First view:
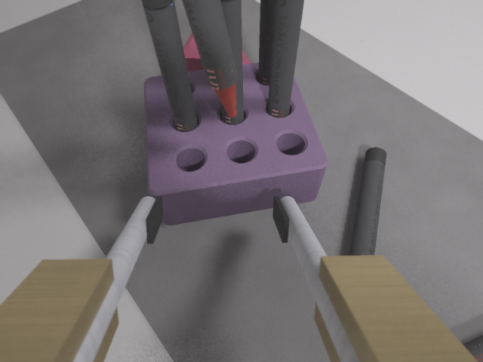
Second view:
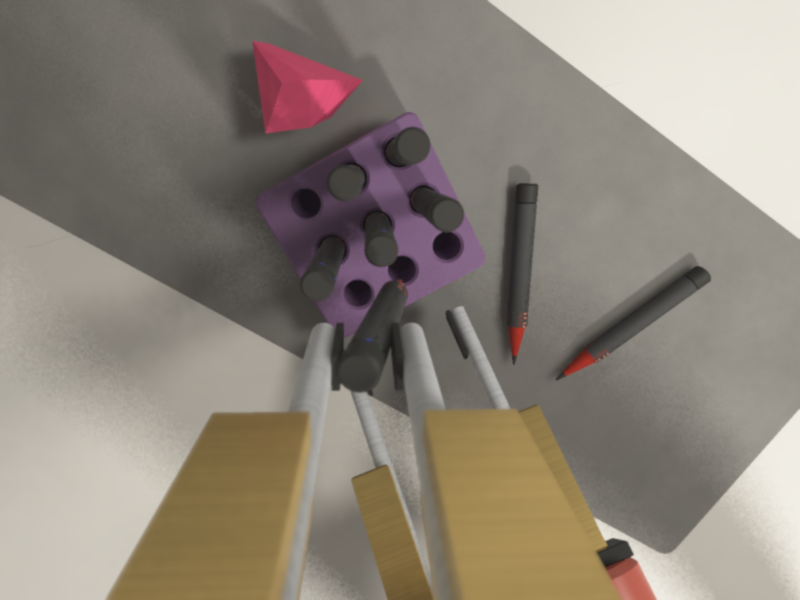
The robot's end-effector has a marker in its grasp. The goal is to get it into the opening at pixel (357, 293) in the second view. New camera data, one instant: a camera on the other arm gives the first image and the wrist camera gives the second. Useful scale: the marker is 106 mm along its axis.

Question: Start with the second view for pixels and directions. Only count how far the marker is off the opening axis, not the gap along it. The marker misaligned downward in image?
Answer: No
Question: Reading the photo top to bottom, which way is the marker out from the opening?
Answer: Toward the top
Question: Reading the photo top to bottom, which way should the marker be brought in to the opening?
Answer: Toward the bottom
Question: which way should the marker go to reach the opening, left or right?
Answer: left
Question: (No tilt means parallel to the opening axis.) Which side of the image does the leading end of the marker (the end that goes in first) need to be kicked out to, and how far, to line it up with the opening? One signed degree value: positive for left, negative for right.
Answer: 9°
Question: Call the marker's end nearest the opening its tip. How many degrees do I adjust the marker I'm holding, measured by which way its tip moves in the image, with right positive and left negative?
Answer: -9°
